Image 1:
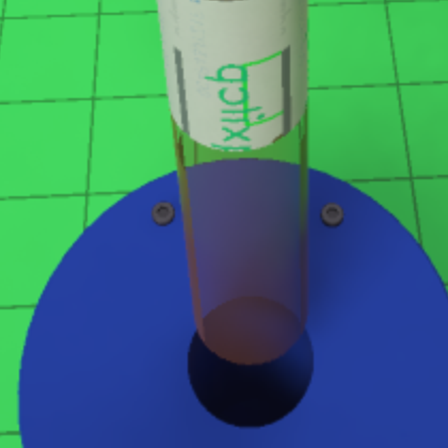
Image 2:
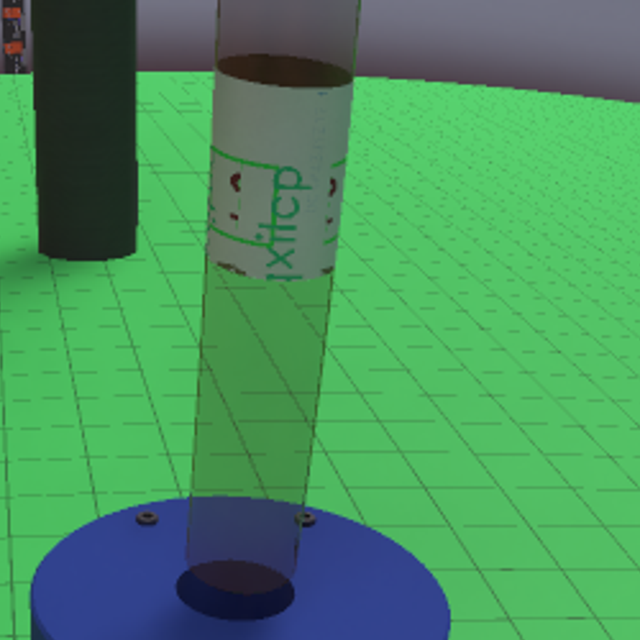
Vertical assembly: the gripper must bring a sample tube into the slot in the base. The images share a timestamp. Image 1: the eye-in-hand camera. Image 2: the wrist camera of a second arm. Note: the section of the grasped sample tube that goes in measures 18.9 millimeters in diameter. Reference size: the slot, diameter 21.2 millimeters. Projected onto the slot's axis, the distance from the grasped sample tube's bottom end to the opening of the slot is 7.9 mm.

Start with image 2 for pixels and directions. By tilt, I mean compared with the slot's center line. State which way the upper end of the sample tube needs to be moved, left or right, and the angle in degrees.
Left, 2 degrees

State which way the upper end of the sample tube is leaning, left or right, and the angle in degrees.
Right, 2 degrees

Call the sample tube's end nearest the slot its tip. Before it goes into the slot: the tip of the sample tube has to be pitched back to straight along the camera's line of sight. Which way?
Toward the lens

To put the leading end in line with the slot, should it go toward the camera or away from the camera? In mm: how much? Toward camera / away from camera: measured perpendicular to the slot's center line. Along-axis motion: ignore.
away, 4.8 mm
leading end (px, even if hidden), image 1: [251, 311]
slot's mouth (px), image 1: [250, 359]
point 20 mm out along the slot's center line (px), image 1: [248, 310]
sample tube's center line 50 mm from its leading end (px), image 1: [240, 121]
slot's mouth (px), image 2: [235, 589]
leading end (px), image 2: [240, 563]
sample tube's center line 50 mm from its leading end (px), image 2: [267, 293]
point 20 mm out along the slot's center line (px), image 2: [241, 487]
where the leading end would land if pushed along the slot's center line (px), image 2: [237, 603]
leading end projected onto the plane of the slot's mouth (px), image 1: [251, 329]
